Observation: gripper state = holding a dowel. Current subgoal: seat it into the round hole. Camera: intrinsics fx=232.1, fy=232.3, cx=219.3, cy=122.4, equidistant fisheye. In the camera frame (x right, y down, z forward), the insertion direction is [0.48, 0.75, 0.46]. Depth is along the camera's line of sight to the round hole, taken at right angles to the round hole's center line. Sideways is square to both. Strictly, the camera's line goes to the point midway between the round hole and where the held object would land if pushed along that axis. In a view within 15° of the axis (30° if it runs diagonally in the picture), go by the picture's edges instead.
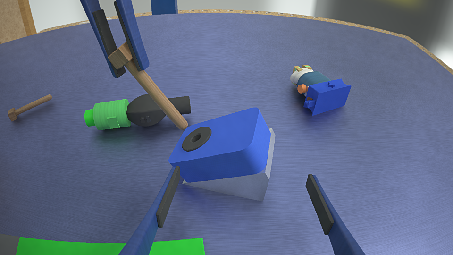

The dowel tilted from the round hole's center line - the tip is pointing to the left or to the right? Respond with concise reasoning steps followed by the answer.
Tip at [185, 128]
50 mm back along its center line: [131, 64]
If it were straight, that would be at [137, 59]
The difference has a component of 7.3 px to the left
At about 1.85 px/mm, that's 7.3 / 1.85 = 3.9 mm
Its rear end leans asin(3.9 / 50) = 4° that way, so its tip points to the right
Final answer: right
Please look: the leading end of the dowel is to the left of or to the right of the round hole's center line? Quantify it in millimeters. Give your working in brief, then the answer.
Tip at [185, 128], round hole at [195, 137]
Gap along the axis ≈ 9.0 mm
Pushed straight in, it lands at [193, 138]
Its miss has a component of 2.7 px to the left
Scale that way ≈ 1.59 px/mm
Offset = 2.7 / 1.59 = 1.7 mm
Final answer: left, 1.7 mm
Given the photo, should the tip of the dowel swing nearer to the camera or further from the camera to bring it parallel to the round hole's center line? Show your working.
If it were straight, the dowel would be seen about 66° from end-on
It's seen about 64° from end-on
Its rear end leans 66 - 64 = 2° nearer to the camera, so its tip points further from the camera
Final answer: nearer
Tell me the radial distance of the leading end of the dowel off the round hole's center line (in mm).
1.9 mm
